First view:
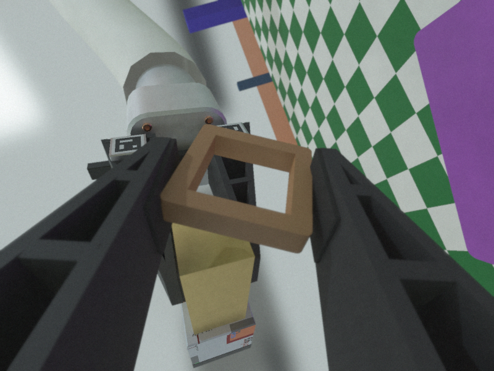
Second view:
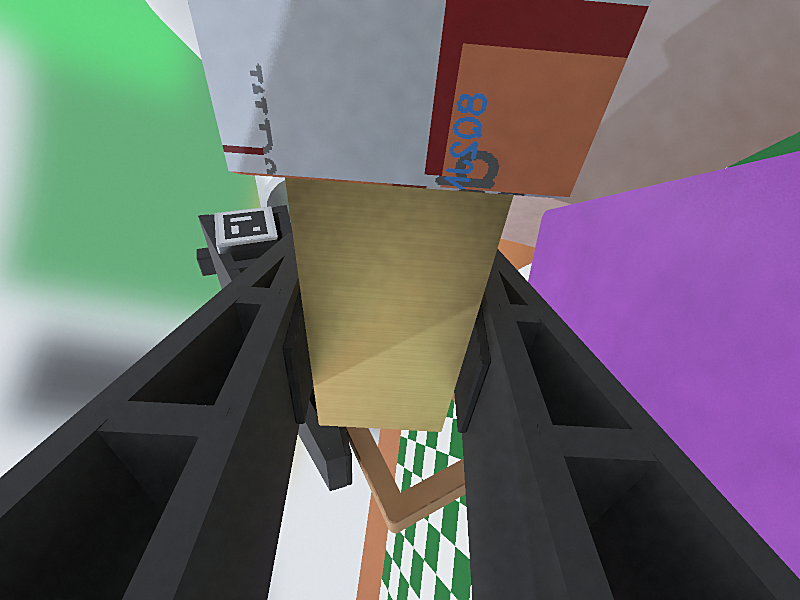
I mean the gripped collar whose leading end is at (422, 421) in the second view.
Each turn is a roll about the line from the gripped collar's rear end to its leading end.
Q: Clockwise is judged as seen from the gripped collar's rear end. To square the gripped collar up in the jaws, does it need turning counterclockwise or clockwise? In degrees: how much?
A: counterclockwise, 9°

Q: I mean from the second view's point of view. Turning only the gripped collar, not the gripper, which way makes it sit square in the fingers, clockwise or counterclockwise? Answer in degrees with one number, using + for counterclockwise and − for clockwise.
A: -9

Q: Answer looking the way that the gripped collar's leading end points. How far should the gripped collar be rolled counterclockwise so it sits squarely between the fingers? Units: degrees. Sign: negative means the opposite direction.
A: 9

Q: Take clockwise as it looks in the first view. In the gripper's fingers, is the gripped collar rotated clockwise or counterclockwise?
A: clockwise

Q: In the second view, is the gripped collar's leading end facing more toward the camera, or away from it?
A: toward

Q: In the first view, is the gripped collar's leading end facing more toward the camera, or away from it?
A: away
